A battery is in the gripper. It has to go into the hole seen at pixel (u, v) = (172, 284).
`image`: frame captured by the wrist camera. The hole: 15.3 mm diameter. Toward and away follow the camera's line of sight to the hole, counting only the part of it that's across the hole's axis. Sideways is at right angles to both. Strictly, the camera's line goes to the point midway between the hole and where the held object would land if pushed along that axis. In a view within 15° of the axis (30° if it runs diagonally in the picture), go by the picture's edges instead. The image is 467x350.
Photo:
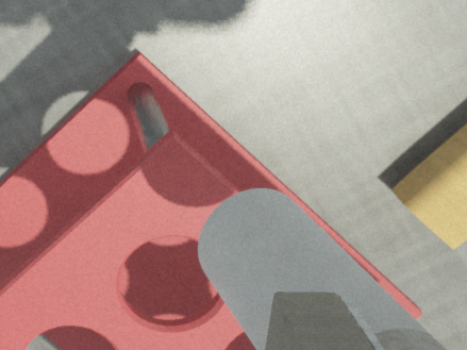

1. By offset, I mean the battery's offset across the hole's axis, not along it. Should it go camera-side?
No.
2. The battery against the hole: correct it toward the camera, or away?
away
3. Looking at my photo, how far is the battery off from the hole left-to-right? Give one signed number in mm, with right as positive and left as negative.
+12.0 mm
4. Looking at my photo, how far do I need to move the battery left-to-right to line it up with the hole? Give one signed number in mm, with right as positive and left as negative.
-12.0 mm
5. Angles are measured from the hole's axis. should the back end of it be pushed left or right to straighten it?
left
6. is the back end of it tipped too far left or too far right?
right
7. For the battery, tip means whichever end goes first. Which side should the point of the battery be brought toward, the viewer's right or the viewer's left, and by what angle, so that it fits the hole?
The viewer's right, 10.8°
